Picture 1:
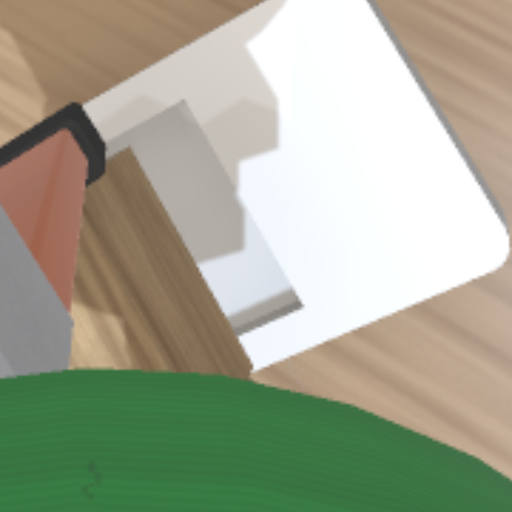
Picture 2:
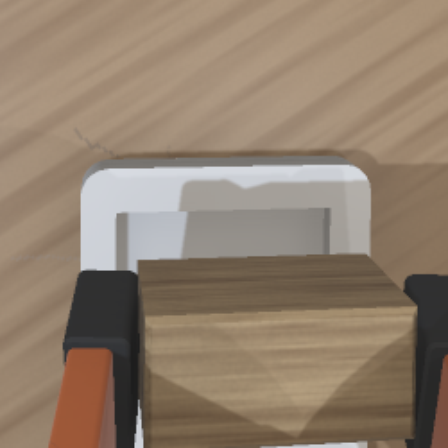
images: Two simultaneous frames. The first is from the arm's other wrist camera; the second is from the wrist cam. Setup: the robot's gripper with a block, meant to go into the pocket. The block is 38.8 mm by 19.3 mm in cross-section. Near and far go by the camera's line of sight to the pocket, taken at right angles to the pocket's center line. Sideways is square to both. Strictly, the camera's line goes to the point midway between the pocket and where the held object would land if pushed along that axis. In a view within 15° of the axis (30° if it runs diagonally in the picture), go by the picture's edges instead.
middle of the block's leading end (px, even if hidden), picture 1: (143, 275)
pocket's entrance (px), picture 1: (191, 227)
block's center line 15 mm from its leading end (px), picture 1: (111, 316)
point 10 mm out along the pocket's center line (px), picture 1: (176, 247)
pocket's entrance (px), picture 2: (224, 268)
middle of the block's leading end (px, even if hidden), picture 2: (251, 311)
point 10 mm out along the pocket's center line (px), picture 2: (231, 285)
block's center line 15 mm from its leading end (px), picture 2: (268, 348)
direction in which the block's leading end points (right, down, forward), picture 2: [-0.11, -0.04, 0.99]
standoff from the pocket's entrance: 25 mm
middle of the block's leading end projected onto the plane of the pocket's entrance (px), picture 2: (230, 264)
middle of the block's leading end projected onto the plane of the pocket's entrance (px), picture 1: (184, 223)

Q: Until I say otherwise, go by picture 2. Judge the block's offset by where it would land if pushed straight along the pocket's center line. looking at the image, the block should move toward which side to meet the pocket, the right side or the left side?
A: the left side

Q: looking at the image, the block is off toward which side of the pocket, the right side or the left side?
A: the right side

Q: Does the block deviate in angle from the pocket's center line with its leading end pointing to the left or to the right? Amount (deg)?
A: 0°
